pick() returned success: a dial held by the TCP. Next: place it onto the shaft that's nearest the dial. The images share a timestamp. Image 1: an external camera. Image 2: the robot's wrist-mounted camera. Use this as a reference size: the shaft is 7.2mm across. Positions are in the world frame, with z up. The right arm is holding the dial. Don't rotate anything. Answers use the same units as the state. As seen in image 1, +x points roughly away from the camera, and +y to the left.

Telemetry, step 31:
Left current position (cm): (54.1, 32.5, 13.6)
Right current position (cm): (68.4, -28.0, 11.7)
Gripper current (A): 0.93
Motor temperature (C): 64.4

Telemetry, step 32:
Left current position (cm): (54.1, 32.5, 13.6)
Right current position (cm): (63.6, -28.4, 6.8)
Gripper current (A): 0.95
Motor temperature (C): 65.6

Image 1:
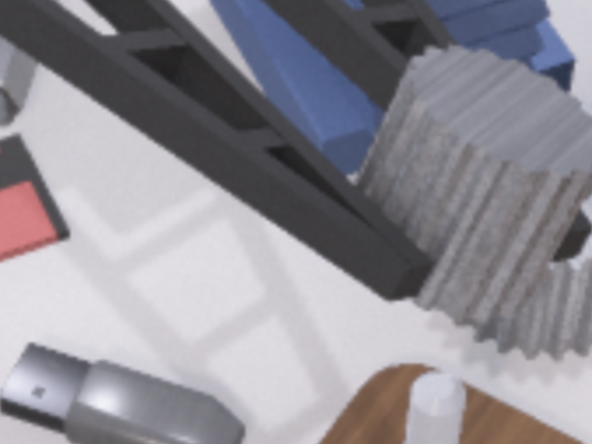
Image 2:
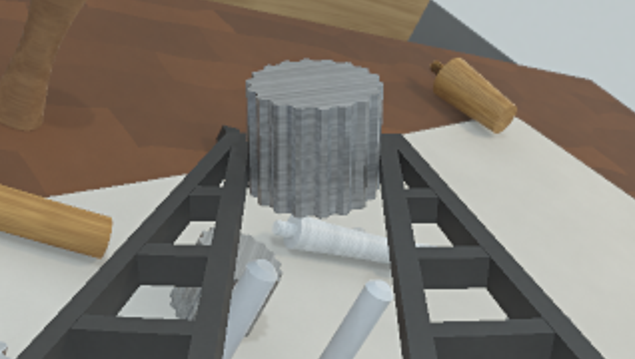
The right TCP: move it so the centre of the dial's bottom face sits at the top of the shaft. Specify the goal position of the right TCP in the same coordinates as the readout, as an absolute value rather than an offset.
(63.3, -28.6, 4.5)
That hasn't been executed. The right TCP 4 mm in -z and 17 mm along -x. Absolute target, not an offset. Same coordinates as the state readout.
(61.9, -28.4, 6.4)
